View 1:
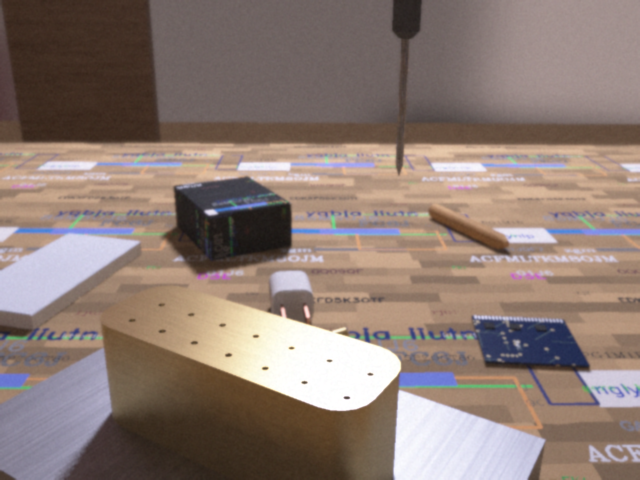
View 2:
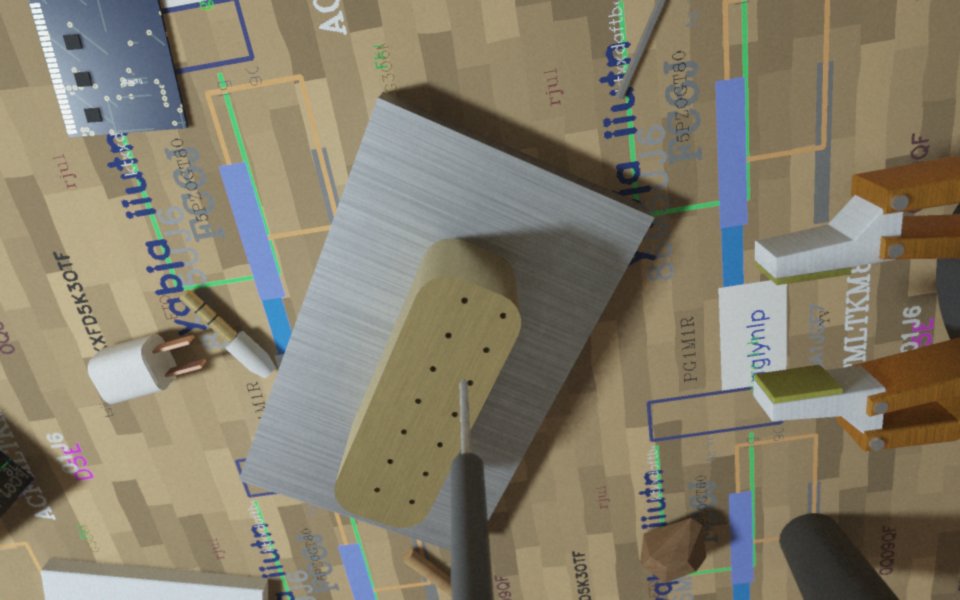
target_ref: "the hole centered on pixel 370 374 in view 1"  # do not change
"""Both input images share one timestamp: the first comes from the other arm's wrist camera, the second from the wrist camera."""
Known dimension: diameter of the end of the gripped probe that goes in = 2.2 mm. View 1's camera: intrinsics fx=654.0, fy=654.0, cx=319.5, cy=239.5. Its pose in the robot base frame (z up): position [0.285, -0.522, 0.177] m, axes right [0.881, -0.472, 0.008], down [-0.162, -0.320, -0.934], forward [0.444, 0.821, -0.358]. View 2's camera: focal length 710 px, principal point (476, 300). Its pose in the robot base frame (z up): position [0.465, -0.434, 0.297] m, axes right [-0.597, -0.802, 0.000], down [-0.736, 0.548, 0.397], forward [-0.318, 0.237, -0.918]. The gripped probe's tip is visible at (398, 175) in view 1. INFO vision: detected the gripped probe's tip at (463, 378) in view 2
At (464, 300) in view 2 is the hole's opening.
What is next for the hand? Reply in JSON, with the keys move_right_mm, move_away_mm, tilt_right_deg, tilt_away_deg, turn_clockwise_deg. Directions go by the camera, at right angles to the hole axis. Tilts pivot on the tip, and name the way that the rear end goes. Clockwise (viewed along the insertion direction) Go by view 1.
{"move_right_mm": -5.7, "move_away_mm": 1.0, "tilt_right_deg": 0, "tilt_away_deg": 2, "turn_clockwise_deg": 0}
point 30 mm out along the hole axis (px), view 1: (373, 290)
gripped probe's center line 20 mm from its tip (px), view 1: (402, 105)
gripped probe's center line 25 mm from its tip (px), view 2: (465, 429)
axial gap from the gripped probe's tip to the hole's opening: 66.6 mm
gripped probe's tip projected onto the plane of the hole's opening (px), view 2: (466, 285)
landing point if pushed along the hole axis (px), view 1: (388, 377)
